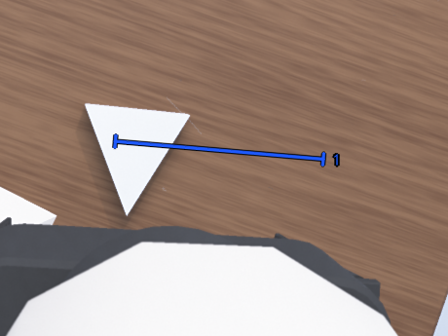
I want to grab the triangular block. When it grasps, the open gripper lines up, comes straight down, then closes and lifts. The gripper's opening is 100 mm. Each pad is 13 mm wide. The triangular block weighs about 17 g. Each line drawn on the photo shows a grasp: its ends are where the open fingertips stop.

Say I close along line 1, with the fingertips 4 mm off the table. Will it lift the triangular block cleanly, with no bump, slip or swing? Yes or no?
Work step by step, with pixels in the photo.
Open fingertips: [115, 141] and [323, 159]
Way in: a finger hits the triangular block at [116, 132].
Answer: No
